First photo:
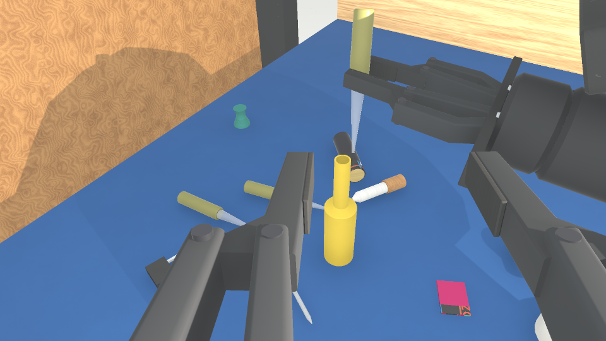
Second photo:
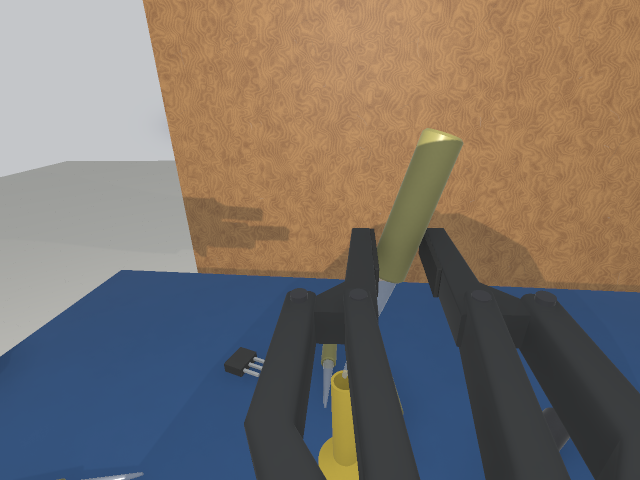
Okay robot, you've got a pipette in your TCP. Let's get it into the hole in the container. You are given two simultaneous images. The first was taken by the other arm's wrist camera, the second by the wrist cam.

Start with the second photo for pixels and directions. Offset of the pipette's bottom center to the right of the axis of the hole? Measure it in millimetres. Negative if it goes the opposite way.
-0.5
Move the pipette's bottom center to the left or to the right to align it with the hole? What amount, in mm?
right, 0.5 mm
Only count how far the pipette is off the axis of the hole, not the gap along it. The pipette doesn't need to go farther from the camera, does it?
Yes, it does.
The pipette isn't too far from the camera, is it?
No, it isn't.
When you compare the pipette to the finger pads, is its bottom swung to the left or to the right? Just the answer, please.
left
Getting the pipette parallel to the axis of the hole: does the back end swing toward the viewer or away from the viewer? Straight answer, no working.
toward
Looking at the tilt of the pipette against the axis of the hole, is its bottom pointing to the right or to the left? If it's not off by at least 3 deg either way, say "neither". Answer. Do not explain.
left
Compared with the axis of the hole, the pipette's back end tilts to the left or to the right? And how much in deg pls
right, 20 deg
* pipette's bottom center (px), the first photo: (353, 152)
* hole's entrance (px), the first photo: (342, 159)
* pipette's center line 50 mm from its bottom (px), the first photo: (358, 85)
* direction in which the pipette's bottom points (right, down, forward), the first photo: [-0.03, 0.93, 0.36]
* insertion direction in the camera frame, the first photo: [0.03, 0.75, 0.66]
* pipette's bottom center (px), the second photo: (344, 376)
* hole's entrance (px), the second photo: (345, 380)
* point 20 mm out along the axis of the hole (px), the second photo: (344, 345)
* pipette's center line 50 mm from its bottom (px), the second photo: (388, 269)
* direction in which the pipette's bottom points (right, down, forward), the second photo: [-0.31, 0.90, 0.29]
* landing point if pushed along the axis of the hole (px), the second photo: (344, 395)
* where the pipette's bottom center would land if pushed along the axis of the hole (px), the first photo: (352, 163)
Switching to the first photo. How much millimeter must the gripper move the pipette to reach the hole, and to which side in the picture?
7.5 mm to the left
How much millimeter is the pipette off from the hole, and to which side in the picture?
7.5 mm to the right
